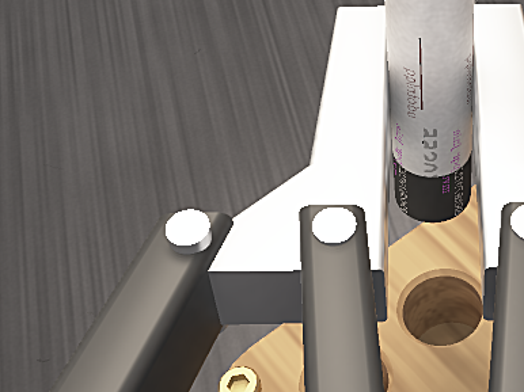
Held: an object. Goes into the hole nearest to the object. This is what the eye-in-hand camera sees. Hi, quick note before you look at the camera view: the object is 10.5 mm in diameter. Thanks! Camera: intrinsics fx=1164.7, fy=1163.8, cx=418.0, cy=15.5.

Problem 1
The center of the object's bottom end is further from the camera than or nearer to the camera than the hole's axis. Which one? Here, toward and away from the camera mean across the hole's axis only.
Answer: further

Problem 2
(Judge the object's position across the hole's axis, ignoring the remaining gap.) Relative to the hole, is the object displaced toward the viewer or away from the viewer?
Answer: Away from the viewer

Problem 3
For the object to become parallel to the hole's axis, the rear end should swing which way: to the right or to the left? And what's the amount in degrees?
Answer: 5° left

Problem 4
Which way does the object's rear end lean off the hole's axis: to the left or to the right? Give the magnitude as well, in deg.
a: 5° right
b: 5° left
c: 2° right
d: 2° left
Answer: a

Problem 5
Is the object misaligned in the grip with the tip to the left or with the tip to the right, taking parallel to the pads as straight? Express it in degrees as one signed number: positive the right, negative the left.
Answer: 0

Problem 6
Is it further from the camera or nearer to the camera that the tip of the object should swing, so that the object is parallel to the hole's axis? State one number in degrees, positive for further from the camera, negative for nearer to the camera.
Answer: -1

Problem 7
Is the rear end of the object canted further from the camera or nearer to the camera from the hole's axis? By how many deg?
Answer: 1° nearer

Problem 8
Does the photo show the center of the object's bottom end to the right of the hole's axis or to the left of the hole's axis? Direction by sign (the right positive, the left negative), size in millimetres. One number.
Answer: 1.4

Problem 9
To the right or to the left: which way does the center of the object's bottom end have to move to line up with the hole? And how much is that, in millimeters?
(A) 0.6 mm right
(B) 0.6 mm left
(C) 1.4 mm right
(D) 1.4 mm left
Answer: D
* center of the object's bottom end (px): (432, 193)
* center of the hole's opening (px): (442, 307)
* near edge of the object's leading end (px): (437, 223)
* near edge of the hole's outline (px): (447, 342)
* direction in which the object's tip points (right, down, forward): [0.02, 0.73, 0.68]
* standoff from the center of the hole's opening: 21.3 mm
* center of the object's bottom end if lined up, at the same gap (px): (426, 219)
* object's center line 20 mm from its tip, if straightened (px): (416, 94)
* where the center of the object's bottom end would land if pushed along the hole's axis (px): (447, 282)
